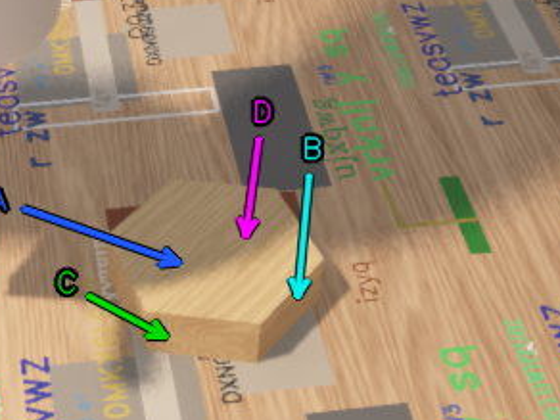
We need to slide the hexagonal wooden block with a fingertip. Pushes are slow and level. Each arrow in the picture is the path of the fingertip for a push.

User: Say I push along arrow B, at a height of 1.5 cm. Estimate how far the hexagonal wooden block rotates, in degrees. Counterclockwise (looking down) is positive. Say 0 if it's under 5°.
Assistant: -24
